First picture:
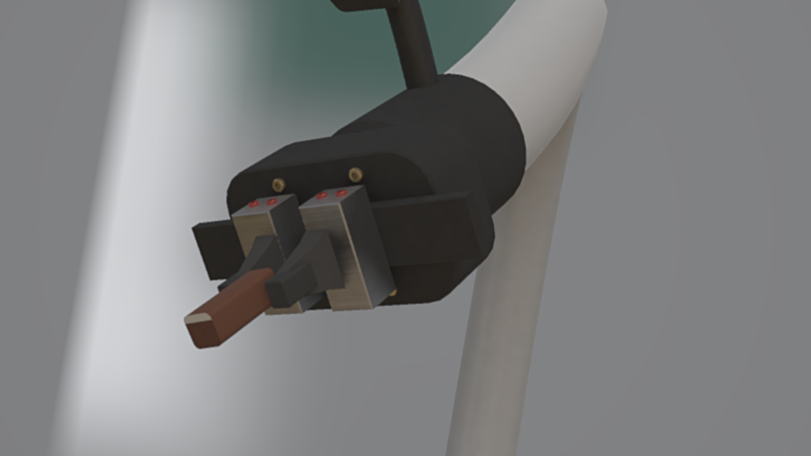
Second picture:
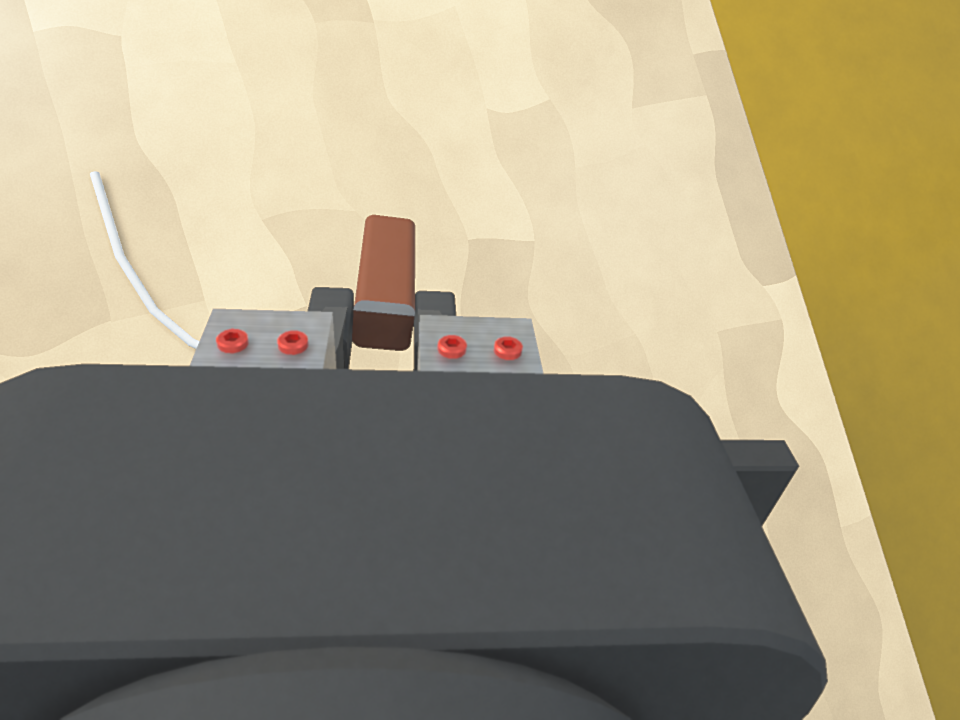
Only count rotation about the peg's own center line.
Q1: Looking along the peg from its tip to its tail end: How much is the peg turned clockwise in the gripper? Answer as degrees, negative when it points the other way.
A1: -4.6
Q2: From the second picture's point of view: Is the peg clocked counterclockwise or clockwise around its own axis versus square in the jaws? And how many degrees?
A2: Clockwise, 4.6 degrees
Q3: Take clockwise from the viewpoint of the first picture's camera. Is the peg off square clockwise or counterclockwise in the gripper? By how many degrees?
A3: Counterclockwise, 4.6 degrees
